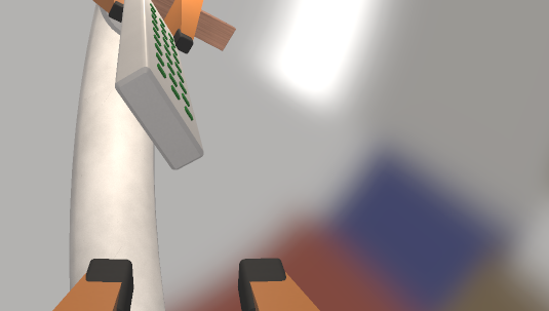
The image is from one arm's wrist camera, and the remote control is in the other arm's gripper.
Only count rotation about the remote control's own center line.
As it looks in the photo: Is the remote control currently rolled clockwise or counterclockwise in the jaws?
Clockwise

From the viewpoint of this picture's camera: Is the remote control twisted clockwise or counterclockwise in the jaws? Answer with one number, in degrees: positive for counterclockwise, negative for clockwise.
-32
